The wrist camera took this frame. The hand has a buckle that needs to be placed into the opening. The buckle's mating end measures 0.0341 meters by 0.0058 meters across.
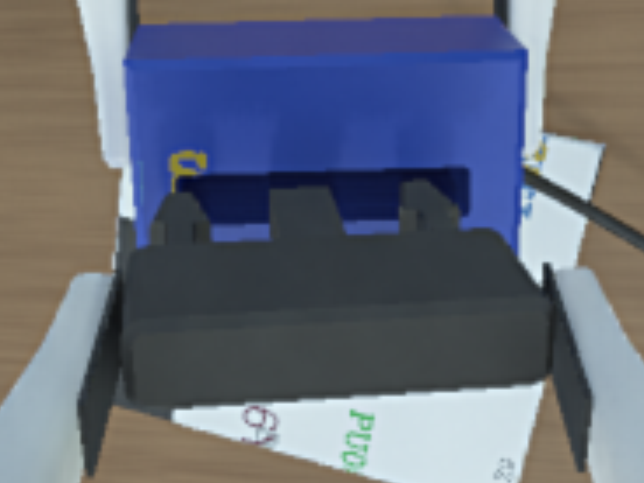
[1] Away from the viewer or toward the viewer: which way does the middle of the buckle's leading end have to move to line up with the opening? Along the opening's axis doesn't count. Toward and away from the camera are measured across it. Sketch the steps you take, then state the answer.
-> Leading end at [298, 210], opening at [323, 196]
Gap along the axis ≈ 1.8 mm
Pushed straight in, it lands at [298, 206]
Its miss has a component of 5.9 px away from the viewer
Scale that way ≈ 8.14 px/mm
Offset = 5.9 / 8.14 = 0.7 mm
So: Toward
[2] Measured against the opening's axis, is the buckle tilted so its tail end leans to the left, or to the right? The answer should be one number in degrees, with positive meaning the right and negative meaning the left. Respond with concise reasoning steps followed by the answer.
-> Leading end at [298, 210]
30 mm back along its center line: [329, 311]
If it were straight, that would be at [308, 312]
The difference has a component of 20.5 px to the right
At about 10.63 px/mm, that's 20.5 / 10.63 = 1.9 mm
Its tail end leans asin(1.9 / 30) = 4° that way, so its leading end points to the left
So: +4
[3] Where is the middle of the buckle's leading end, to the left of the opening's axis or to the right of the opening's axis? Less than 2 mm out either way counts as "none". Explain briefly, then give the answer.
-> Leading end at [298, 210], opening at [323, 196]
Gap along the axis ≈ 1.8 mm
Pushed straight in, it lands at [298, 206]
Its miss has a component of 26.6 px to the left
Scale that way ≈ 8.55 px/mm
Offset = 26.6 / 8.55 = 3.1 mm
So: Left
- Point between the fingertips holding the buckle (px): [333, 298]
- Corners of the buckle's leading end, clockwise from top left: [163, 193], [429, 180], [428, 227], [166, 241]
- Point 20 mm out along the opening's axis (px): [333, 257]
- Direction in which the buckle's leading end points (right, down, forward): [-0.11, -0.37, 0.92]
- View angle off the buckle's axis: 19°
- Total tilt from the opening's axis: 4°
